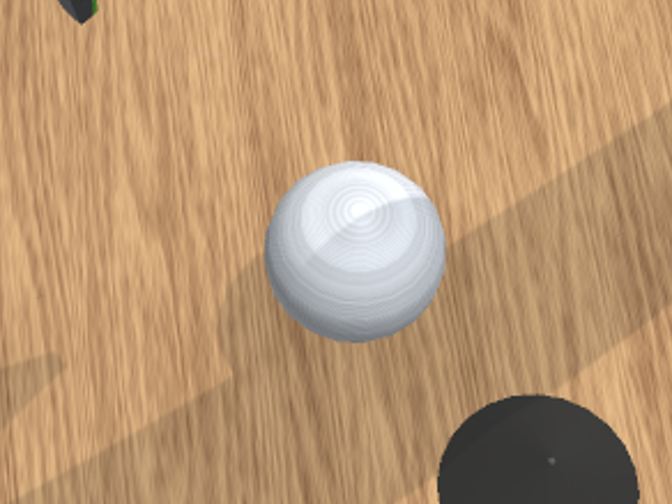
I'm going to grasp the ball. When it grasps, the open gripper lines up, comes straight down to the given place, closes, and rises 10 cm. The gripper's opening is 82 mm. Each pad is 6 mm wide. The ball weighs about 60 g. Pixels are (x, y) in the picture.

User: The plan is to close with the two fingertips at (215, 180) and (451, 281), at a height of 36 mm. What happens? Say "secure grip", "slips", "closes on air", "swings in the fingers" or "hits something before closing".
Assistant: secure grip
